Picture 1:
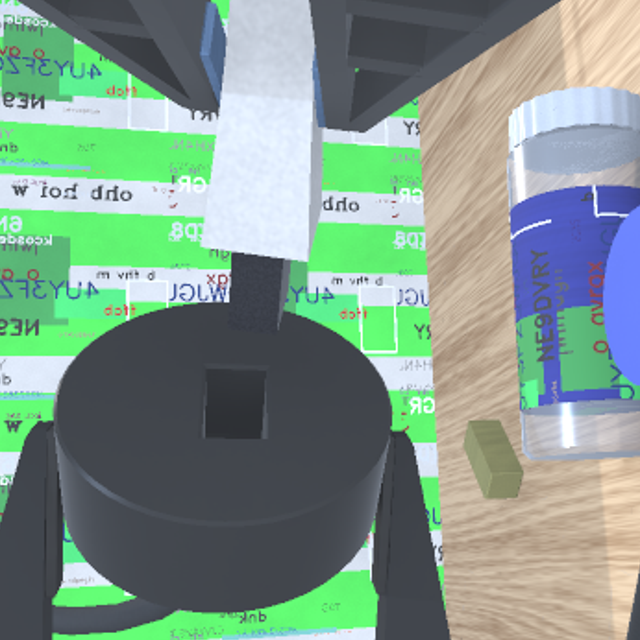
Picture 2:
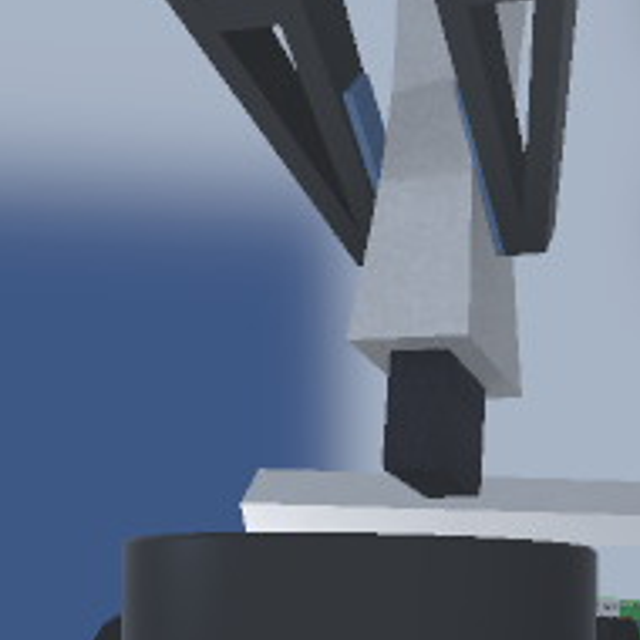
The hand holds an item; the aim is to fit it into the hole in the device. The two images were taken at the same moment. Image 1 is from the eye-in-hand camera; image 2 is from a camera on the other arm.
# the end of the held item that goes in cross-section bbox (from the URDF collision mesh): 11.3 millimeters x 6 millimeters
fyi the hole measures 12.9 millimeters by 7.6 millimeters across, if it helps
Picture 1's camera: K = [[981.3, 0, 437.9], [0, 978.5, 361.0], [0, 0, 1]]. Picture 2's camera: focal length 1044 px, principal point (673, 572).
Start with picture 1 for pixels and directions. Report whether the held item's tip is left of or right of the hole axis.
Right
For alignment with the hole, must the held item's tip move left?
Yes
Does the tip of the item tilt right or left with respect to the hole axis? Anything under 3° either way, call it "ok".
ok
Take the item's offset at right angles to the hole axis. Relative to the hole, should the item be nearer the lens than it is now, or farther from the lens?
Nearer
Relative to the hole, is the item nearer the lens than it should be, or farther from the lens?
Farther
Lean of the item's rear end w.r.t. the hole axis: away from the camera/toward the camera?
Away
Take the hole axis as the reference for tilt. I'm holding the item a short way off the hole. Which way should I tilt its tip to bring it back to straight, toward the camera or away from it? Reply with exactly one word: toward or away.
away
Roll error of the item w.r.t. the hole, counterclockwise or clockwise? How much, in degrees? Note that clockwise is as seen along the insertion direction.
Clockwise, 9°
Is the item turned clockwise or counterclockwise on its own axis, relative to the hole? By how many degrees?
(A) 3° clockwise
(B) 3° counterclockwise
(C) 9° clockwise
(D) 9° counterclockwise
C
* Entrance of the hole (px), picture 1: (235, 400)
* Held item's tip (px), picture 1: (258, 312)
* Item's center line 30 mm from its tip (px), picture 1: (276, 78)
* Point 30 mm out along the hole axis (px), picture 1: (246, 189)
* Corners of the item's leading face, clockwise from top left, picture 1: (243, 290), (286, 296), (275, 335), (229, 329)
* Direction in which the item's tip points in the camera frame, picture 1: [-0.16, 0.85, 0.50]
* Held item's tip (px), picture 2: (433, 484)
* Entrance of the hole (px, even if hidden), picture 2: (382, 546)
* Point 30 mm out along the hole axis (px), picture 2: (386, 224)
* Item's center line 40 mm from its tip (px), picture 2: (455, 125)
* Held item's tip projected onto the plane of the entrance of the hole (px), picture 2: (432, 551)
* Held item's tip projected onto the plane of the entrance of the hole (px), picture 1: (256, 353)
